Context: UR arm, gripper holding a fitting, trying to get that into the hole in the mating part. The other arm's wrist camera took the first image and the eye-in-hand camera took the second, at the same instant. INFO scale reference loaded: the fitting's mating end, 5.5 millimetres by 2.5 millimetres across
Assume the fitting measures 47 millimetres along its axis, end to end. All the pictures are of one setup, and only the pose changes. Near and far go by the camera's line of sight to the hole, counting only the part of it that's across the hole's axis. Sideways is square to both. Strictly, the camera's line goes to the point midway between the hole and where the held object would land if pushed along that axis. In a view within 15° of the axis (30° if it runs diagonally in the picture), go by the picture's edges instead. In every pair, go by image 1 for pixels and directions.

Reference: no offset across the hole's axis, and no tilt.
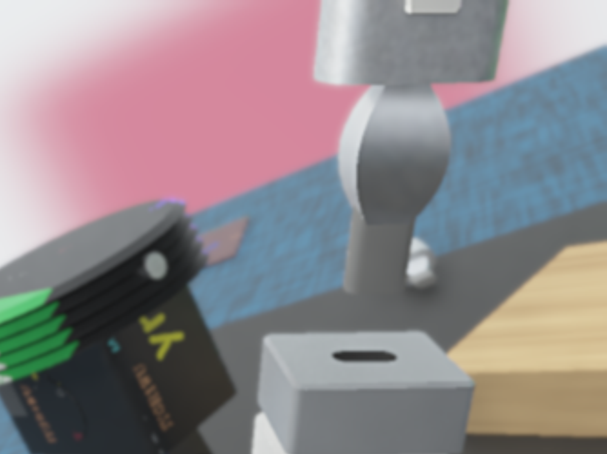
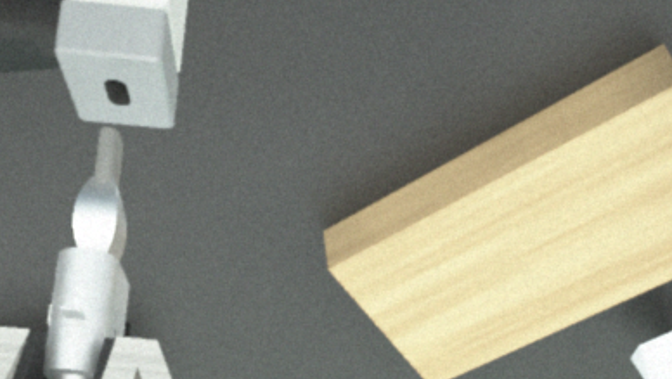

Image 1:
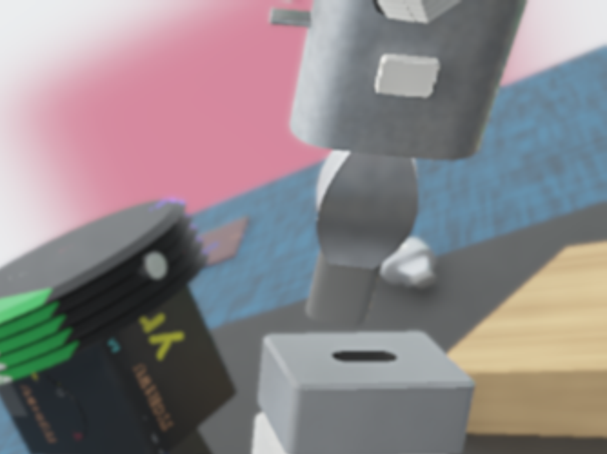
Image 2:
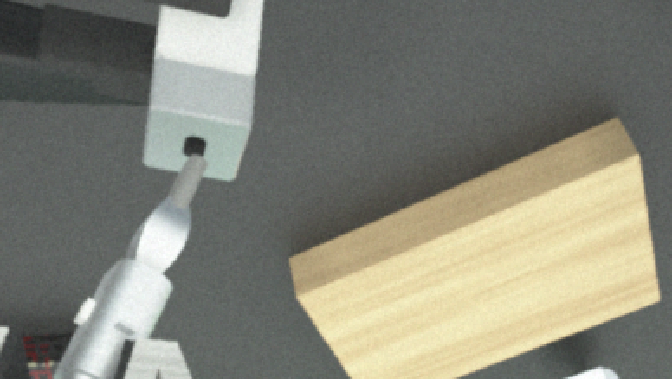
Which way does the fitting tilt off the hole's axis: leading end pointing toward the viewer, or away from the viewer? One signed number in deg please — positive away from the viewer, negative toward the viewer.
17

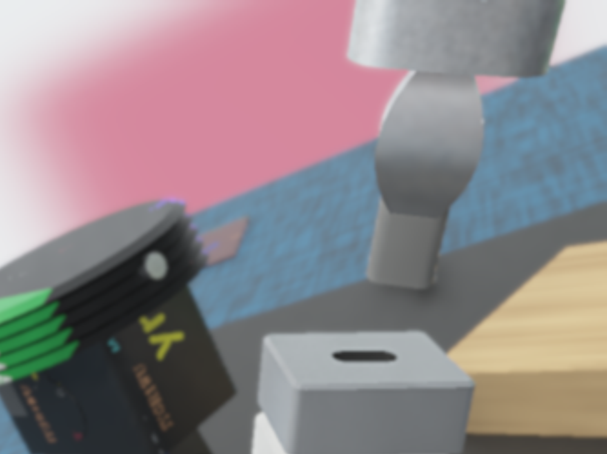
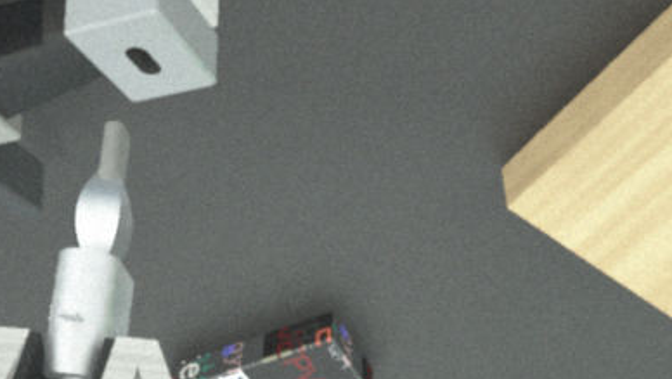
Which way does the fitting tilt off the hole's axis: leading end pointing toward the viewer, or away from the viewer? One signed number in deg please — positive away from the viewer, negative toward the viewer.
6
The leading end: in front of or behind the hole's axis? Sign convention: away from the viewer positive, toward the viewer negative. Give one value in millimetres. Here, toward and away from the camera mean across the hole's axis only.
-3

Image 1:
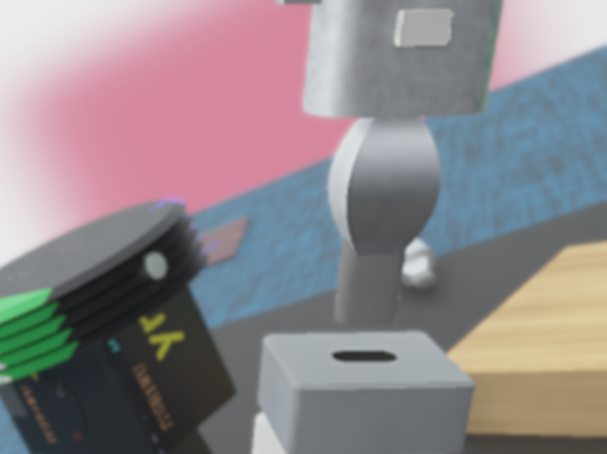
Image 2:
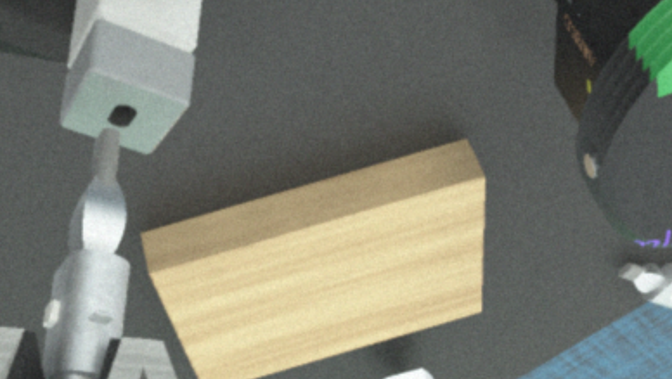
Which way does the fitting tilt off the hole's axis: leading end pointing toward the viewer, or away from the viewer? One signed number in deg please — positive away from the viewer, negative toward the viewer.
0
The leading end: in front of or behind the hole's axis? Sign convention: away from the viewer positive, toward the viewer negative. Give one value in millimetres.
-2

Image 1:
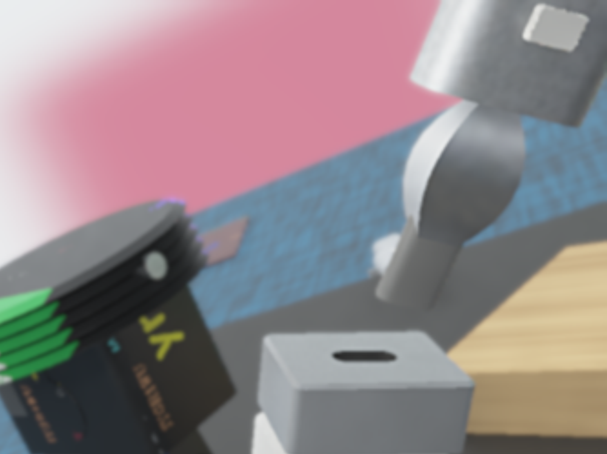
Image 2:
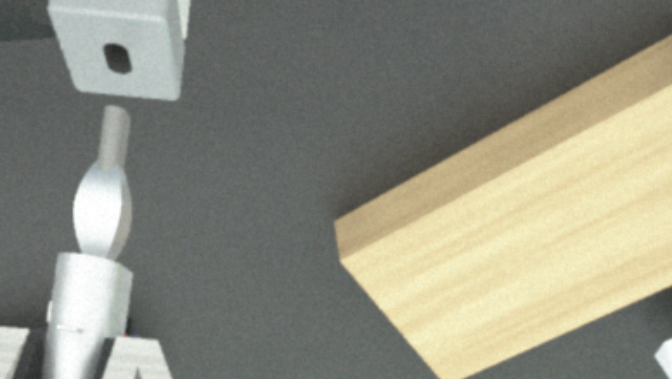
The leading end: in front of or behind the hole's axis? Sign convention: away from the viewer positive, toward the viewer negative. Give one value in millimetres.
1

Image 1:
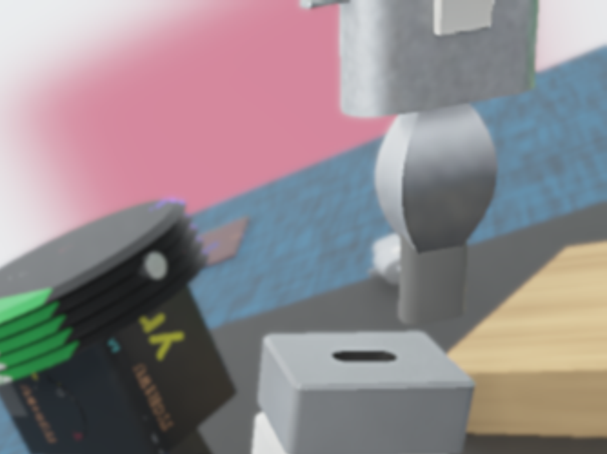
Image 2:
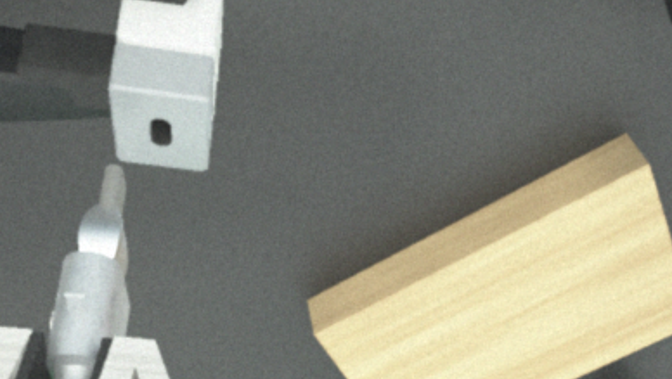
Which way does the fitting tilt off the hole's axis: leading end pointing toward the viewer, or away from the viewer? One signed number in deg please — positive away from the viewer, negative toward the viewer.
3
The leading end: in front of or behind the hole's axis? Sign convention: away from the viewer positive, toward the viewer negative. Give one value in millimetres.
-4
